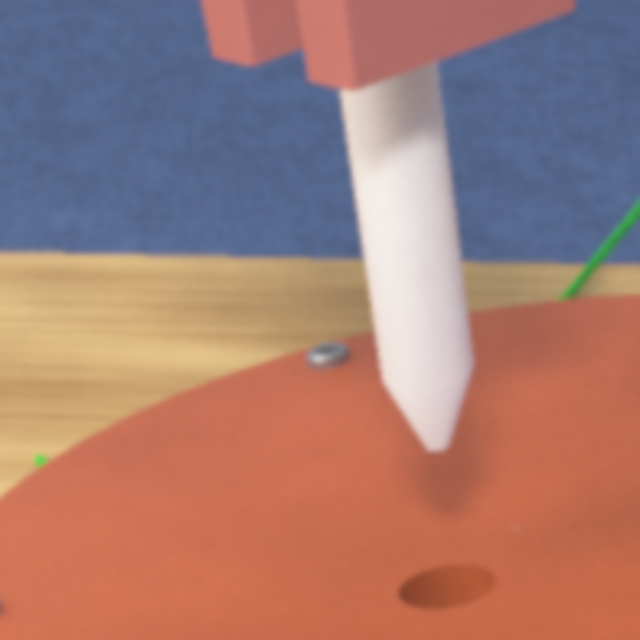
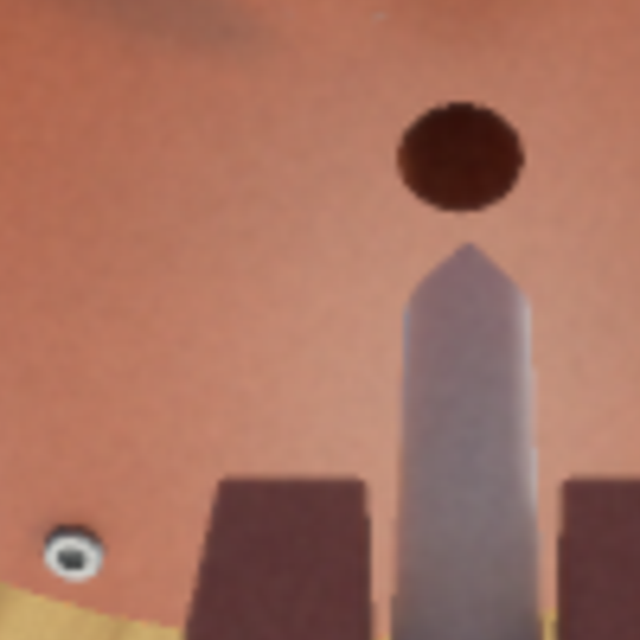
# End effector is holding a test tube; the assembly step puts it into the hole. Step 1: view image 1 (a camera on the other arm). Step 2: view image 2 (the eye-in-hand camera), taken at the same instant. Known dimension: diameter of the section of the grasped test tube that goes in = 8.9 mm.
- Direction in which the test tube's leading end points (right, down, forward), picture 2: [0.00, -0.60, 0.80]
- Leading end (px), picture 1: (437, 446)
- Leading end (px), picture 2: (467, 256)
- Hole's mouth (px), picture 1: (446, 586)
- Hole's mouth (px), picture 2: (460, 158)
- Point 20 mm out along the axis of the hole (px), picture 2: (460, 297)
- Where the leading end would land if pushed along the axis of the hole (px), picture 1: (455, 585)
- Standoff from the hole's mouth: 15.7 mm
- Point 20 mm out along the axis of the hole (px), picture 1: (423, 407)
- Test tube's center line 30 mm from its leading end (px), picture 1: (398, 150)
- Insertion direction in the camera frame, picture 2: [0.00, -0.59, 0.81]
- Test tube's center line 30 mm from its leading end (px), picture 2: (467, 519)
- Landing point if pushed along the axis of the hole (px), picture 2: (467, 150)

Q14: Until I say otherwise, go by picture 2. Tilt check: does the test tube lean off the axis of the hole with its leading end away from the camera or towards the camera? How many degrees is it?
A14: 0 degrees
